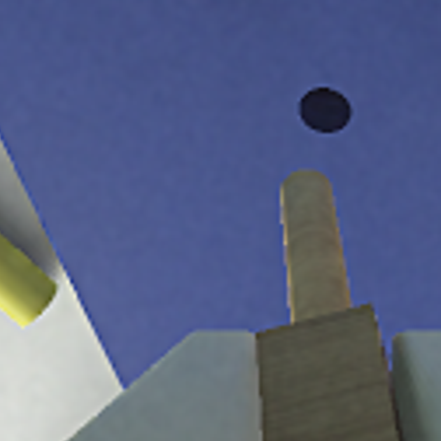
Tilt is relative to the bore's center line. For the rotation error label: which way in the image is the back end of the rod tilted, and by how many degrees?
Right, 8.6°
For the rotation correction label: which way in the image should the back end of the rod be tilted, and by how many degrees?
Left, 8.6°
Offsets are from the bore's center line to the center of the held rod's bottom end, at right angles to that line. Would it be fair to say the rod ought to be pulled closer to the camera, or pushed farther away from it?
pulled
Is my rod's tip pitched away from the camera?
Yes.
